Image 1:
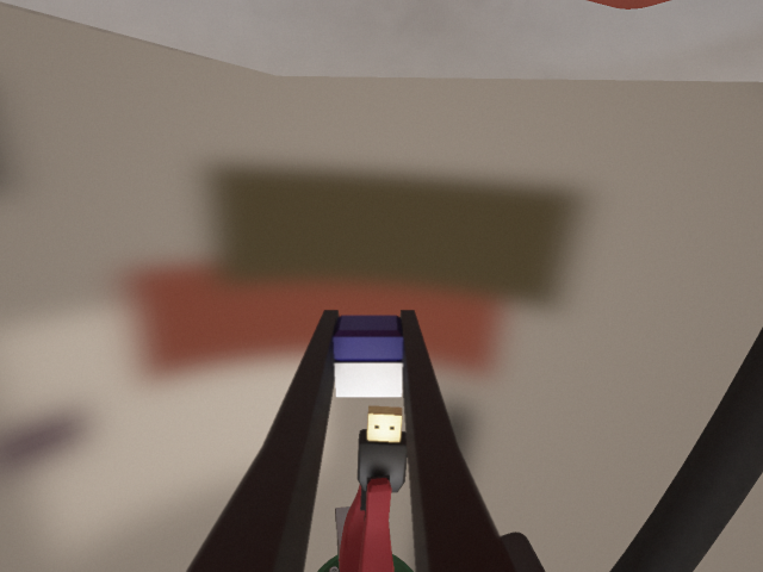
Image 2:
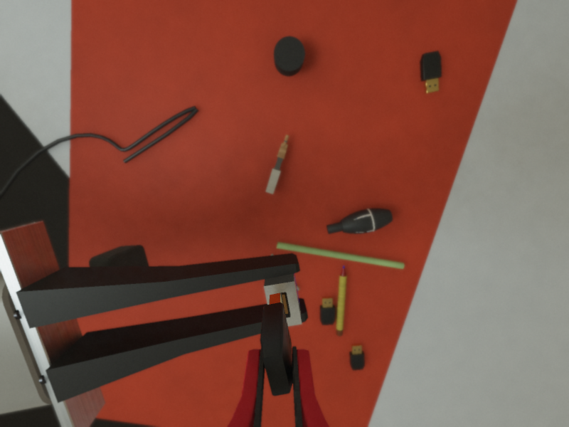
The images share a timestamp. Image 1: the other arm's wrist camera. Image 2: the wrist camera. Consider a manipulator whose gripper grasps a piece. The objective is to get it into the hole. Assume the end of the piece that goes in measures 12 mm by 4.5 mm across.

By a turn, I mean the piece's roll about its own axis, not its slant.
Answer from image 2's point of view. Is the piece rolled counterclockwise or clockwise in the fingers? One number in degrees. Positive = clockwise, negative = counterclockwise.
-12
